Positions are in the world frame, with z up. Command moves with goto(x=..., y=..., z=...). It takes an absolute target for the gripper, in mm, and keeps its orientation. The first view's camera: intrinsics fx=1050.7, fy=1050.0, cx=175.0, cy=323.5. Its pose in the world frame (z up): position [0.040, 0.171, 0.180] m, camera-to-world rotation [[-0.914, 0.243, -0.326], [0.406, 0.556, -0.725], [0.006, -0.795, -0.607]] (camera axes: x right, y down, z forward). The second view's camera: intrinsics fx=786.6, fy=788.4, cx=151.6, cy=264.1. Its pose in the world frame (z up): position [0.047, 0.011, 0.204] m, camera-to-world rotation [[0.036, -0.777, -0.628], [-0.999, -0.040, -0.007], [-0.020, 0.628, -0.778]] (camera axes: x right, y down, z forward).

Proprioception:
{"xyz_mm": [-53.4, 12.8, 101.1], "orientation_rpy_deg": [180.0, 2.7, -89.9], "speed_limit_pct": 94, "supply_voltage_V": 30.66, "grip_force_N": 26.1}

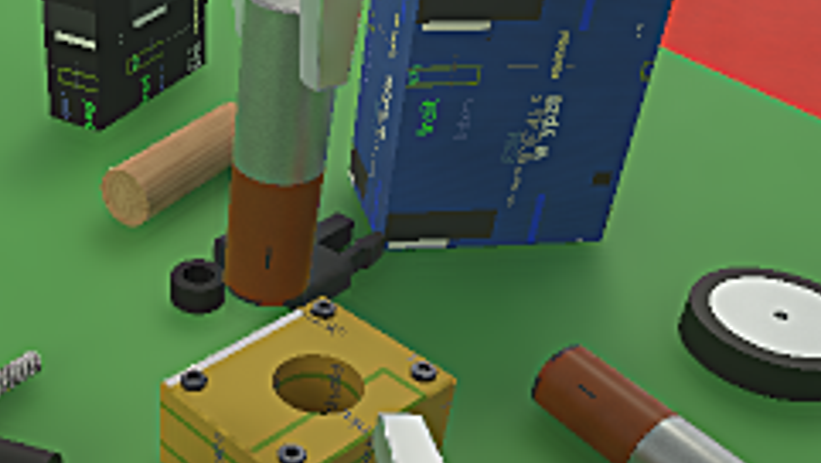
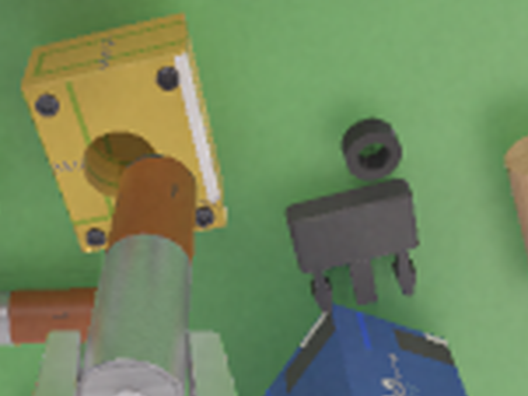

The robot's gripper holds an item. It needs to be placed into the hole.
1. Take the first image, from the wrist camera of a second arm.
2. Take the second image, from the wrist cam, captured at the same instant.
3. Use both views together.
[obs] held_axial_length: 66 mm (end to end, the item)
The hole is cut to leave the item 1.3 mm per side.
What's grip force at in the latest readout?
26.1 N
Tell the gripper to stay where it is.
goto(x=-53.4, y=12.8, z=101.1)
